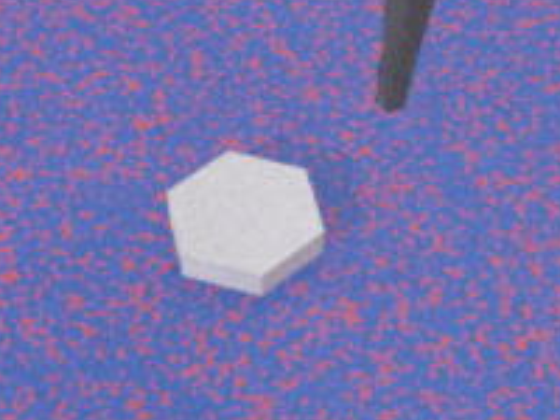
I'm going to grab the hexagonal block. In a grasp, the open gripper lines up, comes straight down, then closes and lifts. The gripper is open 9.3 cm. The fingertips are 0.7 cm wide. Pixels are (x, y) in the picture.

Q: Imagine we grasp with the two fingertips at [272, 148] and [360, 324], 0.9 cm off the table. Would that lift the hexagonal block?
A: No
